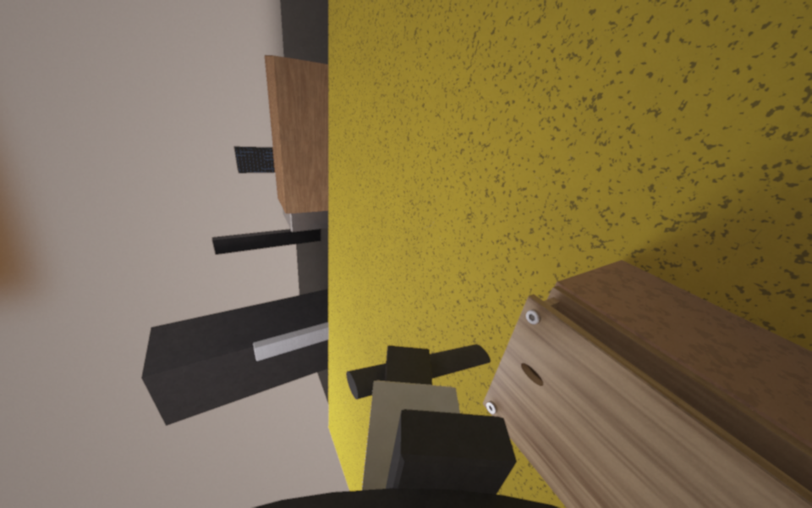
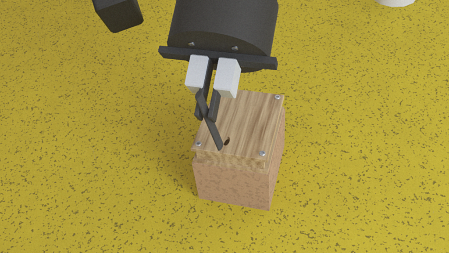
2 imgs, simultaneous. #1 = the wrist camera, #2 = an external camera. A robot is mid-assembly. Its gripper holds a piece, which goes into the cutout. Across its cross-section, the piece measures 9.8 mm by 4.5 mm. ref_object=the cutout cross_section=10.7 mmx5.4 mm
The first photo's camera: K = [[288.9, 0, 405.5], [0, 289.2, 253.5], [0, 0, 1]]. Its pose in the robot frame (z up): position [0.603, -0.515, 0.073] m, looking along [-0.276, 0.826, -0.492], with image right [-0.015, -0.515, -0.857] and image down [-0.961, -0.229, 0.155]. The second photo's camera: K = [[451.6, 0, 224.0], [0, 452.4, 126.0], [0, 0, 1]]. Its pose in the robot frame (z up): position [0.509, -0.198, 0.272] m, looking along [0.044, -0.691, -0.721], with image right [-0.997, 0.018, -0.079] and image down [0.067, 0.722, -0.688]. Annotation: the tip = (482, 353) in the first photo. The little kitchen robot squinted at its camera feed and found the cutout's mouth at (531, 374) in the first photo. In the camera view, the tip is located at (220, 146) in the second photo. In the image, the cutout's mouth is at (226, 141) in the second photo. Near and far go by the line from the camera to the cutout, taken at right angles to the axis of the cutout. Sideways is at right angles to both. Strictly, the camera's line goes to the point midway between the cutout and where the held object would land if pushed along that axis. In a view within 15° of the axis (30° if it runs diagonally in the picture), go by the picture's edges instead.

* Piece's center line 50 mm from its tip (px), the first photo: (374, 379)
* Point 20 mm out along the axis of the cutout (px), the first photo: (495, 394)
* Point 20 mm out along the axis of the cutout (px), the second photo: (224, 124)
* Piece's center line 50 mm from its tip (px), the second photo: (201, 102)
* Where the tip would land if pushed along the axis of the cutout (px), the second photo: (221, 155)
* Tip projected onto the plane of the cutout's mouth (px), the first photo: (501, 344)
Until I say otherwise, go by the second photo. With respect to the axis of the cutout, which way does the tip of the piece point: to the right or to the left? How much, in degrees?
Right, 11 degrees
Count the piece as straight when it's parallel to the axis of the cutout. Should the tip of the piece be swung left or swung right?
It should be swung left.
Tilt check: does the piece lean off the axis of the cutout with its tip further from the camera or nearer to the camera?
Nearer
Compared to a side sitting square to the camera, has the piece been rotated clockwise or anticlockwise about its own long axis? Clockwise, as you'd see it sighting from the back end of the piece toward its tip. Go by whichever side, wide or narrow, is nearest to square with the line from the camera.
Clockwise
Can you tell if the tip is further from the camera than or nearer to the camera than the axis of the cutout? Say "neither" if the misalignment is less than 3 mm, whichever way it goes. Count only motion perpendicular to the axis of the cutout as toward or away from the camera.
Nearer
